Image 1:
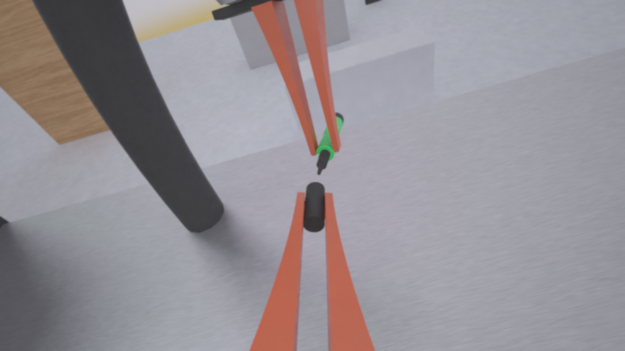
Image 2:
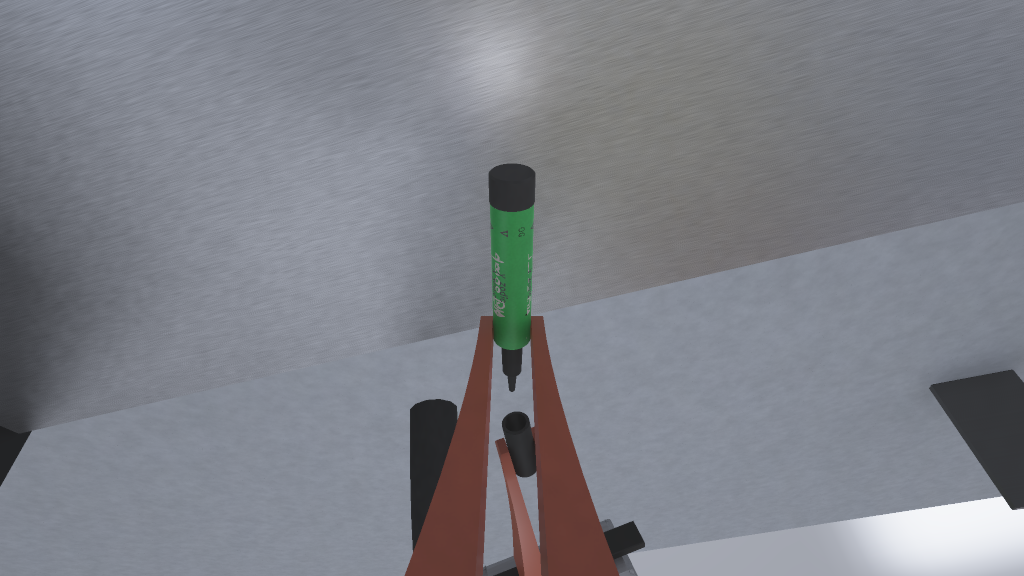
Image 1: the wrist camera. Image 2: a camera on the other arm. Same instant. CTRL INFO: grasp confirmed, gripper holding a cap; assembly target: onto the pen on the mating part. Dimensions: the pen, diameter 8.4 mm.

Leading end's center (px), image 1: (315, 189)
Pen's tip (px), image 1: (318, 173)
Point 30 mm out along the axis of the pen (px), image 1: (310, 199)
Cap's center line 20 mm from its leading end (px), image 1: (314, 209)
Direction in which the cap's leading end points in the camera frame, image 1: [0.04, -0.56, 0.83]
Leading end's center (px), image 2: (515, 422)
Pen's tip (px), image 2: (511, 389)
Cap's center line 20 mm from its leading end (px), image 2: (521, 449)
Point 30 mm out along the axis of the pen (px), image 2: (511, 436)
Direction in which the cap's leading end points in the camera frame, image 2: [-0.15, -0.77, -0.62]
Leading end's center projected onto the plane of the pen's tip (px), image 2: (515, 390)
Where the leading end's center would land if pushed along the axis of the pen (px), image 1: (320, 172)

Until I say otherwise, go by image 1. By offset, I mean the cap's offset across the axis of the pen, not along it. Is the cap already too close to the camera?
Yes

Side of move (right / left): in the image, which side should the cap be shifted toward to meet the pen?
Left
